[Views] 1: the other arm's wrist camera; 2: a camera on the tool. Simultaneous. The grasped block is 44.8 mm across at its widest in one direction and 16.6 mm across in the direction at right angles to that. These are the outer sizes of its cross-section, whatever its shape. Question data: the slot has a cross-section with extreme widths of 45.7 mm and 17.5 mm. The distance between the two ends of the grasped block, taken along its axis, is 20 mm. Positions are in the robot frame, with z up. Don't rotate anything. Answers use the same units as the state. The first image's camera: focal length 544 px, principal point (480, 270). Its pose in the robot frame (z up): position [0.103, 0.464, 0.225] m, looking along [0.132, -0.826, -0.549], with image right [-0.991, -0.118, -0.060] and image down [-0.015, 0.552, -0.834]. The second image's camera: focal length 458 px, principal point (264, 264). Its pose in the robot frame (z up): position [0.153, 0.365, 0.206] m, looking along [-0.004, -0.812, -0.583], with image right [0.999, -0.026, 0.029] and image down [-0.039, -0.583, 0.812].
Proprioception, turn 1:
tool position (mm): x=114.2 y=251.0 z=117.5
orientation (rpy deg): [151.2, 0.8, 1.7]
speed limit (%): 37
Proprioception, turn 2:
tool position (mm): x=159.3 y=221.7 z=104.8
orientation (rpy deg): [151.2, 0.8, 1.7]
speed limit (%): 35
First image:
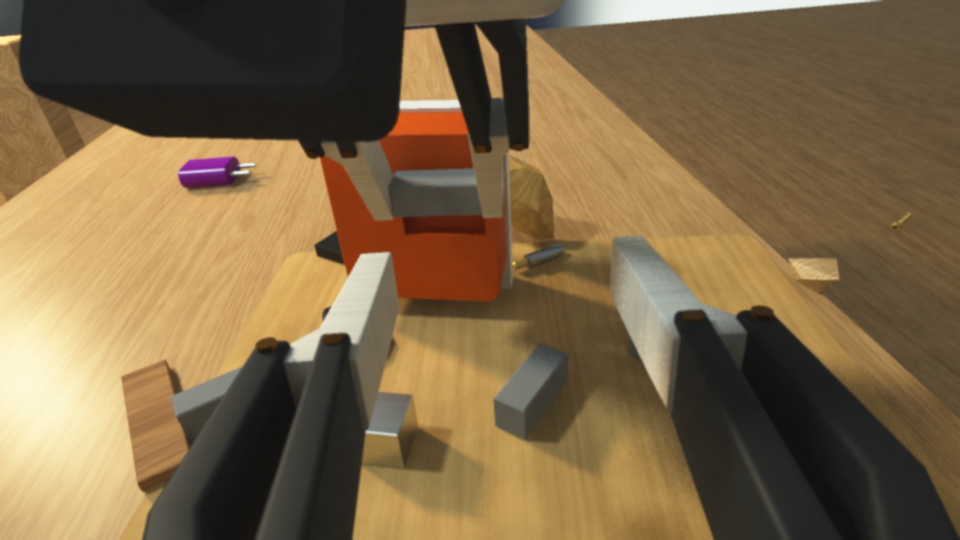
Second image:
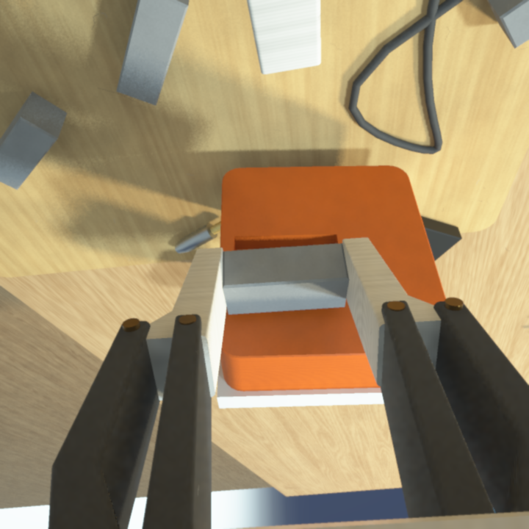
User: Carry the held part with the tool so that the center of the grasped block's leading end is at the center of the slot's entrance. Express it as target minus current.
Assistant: x=2.1 y=-3.6 z=-24.0
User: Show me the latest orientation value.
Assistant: [151.2, 0.8, 1.7]
